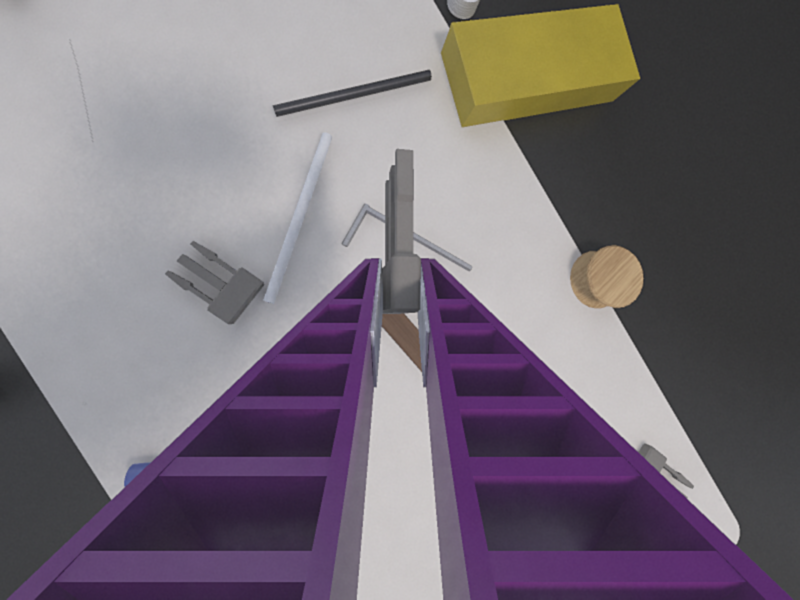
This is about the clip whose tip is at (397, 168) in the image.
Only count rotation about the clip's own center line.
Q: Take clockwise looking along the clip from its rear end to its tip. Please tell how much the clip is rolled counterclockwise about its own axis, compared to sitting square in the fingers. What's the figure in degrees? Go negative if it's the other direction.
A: -10
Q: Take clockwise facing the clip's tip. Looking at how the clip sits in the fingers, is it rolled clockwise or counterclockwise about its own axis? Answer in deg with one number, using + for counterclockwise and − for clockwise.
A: 10
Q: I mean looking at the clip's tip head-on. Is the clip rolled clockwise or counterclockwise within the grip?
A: counterclockwise
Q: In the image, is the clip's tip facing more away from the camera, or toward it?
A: away
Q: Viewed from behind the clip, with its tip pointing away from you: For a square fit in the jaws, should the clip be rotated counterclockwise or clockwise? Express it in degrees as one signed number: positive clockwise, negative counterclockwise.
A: -10
